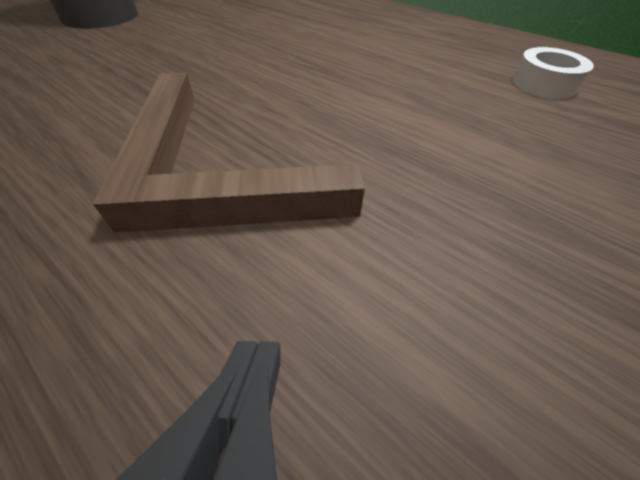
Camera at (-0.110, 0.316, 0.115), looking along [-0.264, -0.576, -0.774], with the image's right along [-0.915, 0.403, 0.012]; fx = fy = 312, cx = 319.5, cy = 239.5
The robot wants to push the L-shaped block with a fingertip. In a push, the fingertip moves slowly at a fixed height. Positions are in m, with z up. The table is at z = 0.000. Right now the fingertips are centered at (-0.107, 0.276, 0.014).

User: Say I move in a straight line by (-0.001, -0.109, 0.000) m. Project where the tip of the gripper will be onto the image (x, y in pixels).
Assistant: (200, 161)

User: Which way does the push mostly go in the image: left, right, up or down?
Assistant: up

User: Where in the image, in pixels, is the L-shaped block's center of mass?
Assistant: (196, 161)

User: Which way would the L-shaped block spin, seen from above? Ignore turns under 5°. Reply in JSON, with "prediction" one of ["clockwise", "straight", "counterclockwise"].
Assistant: {"prediction": "straight"}

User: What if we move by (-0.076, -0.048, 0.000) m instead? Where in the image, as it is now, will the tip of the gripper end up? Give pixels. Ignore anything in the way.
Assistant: (384, 196)

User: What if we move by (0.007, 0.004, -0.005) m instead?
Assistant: (244, 378)

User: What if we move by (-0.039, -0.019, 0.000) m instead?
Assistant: (341, 267)
